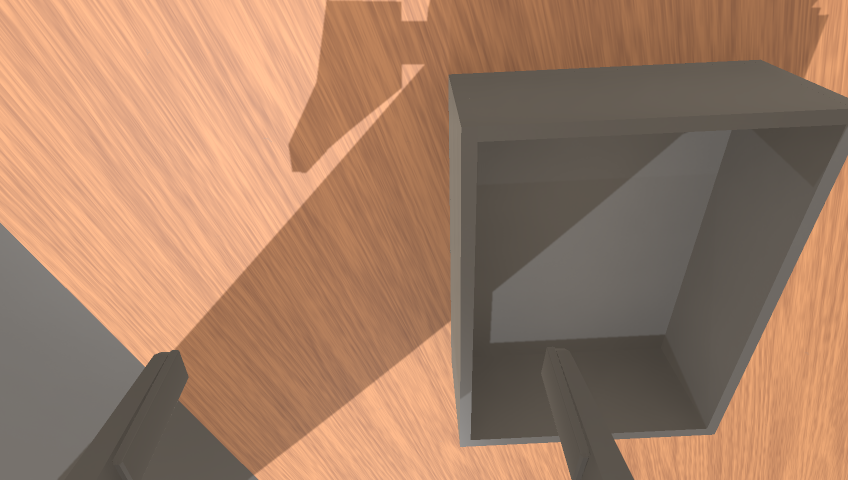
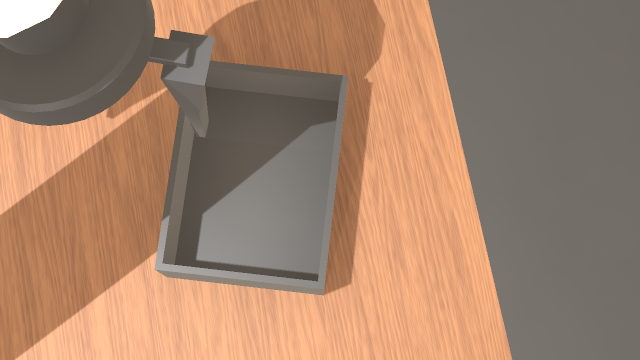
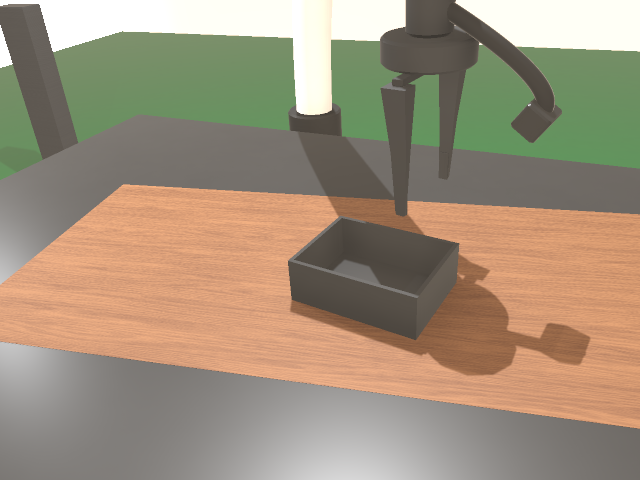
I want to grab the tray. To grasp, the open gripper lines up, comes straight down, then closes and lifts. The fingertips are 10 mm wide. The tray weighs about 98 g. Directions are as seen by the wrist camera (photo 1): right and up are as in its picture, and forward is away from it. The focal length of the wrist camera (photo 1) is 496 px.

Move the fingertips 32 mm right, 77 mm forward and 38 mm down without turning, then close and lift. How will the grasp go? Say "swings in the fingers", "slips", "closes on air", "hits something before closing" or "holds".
hits something before closing

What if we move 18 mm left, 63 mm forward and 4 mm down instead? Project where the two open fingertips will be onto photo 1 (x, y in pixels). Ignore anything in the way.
[218, 330] and [454, 329]

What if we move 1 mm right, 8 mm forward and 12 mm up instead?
[204, 308] and [540, 306]

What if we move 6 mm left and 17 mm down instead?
[161, 434] and [520, 429]

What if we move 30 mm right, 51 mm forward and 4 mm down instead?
[344, 337] and [594, 335]

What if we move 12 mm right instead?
[233, 362] and [591, 359]

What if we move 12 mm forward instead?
[206, 351] and [532, 348]

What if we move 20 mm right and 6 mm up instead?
[268, 338] and [625, 335]
